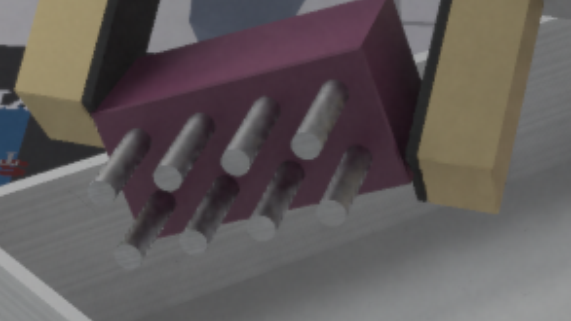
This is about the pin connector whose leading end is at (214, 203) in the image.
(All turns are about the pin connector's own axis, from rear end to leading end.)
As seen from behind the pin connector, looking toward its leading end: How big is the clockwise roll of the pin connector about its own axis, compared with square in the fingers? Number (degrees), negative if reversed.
23.4
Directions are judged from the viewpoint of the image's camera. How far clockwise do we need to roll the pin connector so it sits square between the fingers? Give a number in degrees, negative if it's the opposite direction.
23.4
